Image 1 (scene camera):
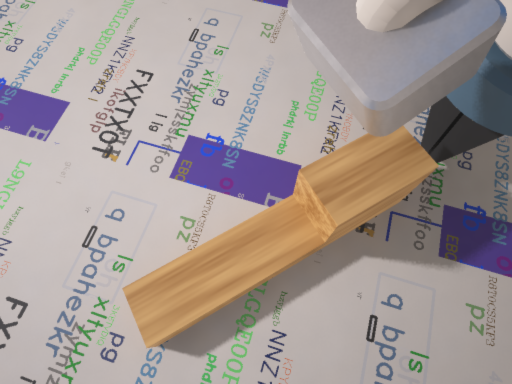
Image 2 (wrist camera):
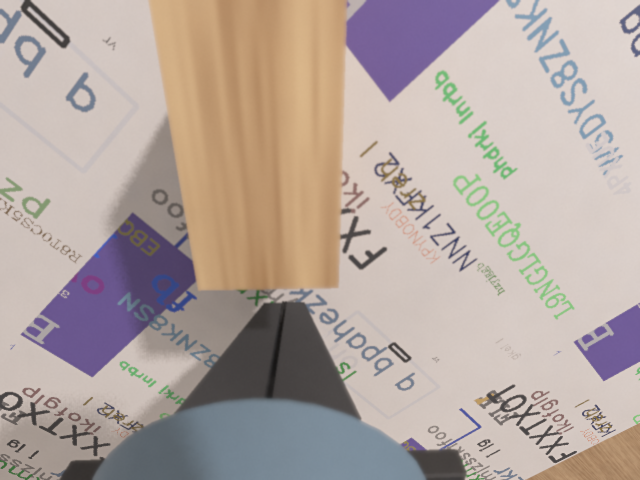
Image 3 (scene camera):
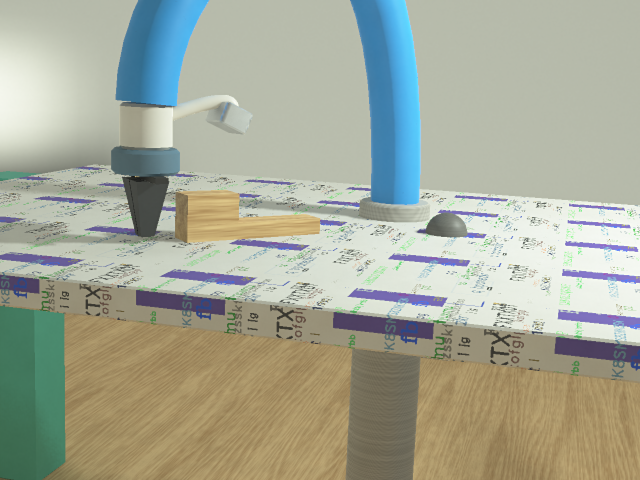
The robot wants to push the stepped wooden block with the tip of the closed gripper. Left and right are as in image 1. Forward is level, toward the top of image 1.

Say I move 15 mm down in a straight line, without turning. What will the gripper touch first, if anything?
The table
